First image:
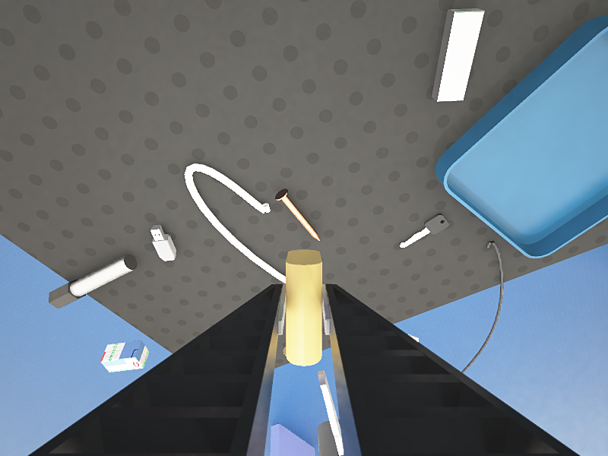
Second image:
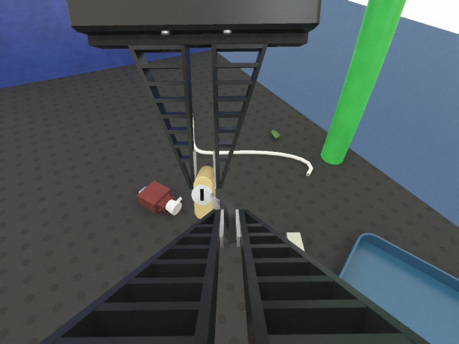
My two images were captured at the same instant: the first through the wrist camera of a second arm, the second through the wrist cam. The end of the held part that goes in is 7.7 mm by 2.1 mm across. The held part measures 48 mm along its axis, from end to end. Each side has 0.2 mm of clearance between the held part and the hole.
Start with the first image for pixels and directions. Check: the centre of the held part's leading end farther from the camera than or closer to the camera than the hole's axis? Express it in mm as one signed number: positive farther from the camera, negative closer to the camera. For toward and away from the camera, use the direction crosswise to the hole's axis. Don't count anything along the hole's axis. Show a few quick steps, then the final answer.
The first image: tip at (320, 372), hole at (302, 350)
The second image: tip at (211, 196), hole at (202, 194)
Let g be the gap along the axis, d the offset away from the first image's camera, and s the offset to the right in the first image
s ≈ 6.8 mm
In the first image it looks 7.6 mm out along the axis: 0.91 g - 0.42 d + 0.01 s = 7.6
In the second image it looks -0.8 mm out along the axis: 0.32 g + 0.89 d - 0.31 s = -0.8
Solving: g = 7.7 mm, d = -1.3 mm
Answer: -1.3
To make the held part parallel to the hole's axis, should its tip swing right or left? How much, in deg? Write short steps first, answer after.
Tip at (320, 372)
30 mm back along its center line: (341, 447)
If it were straight, that would be at (320, 449)
The difference has a component of 20.9 px right
At about 2.71 px/mm, that's 20.9 / 2.71 = 7.7 mm
Its tail end leans asin(7.7 / 30) = 15° that way, so its tip points left
Answer: right, 15 deg
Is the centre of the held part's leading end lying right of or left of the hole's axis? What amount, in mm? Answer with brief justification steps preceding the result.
Tip at (320, 372), hole at (302, 350)
Gap along the axis ≈ 7.7 mm
Pushed straight in, it lands at (320, 352)
Its miss has a component of 18.9 px right
Scale that way ≈ 2.77 px/mm
Offset = 18.9 / 2.77 = 6.8 mm
Answer: right, 6.8 mm
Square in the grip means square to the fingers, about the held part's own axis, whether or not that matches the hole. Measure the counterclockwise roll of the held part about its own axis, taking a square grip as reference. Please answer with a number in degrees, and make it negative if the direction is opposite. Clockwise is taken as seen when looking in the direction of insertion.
3
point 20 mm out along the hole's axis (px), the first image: (302, 402)
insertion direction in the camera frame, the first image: [0.00, -0.99, -0.11]
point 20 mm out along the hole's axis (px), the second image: (198, 205)
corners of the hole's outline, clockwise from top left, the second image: (199, 188), (203, 188), (204, 200), (200, 200)
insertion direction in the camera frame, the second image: [0.00, -0.23, 0.97]
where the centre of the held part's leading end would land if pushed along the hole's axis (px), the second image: (212, 192)
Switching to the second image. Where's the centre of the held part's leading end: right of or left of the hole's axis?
right
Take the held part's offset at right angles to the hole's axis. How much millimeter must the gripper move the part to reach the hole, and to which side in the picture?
6.2 mm to the left
